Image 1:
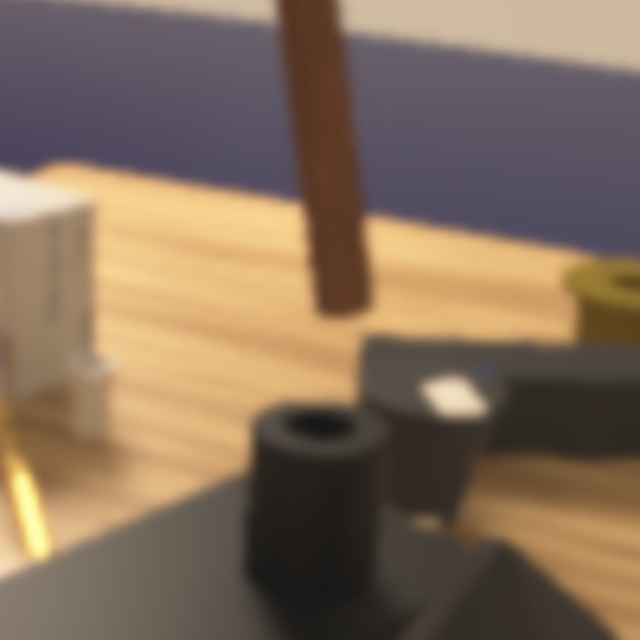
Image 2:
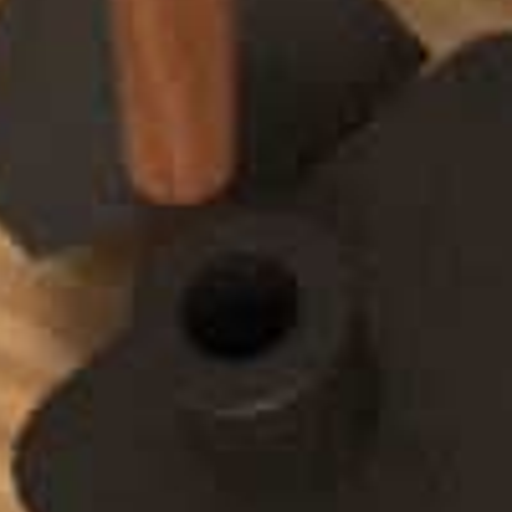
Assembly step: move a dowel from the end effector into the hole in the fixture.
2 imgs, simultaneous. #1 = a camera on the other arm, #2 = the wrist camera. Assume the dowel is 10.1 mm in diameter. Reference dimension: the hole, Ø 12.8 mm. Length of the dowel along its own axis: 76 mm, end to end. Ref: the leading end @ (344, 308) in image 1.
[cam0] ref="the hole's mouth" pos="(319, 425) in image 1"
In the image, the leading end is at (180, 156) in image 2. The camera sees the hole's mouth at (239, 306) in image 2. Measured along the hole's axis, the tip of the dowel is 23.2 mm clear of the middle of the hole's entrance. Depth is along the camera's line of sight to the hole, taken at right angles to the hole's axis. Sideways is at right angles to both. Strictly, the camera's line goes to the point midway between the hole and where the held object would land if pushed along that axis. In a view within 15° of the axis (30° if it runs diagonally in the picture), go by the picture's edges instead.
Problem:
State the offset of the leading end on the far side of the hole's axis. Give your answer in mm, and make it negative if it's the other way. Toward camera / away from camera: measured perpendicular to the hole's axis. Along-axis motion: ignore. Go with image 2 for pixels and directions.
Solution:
5.6
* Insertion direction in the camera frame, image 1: [-0.03, 0.96, 0.28]
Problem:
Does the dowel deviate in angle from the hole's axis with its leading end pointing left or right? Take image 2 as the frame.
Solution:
Left
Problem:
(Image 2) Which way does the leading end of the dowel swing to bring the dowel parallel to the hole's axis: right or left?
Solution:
Right
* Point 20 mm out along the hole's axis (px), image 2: (201, 221)
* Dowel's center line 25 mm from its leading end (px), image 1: (327, 160)
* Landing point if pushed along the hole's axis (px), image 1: (334, 438)
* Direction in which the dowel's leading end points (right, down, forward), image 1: [0.15, 0.95, 0.28]
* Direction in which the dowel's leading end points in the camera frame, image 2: [-0.18, 0.50, 0.85]
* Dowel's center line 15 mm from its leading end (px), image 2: (175, 77)
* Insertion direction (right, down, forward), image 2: [0.00, 0.50, 0.87]
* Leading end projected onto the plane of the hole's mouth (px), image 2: (225, 260)
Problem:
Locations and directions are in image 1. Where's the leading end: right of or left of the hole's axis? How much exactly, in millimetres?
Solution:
Right, 2.7 mm
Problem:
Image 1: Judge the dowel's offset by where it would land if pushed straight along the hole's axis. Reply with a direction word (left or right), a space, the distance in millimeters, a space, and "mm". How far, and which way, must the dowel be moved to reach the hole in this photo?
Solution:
left 2.7 mm
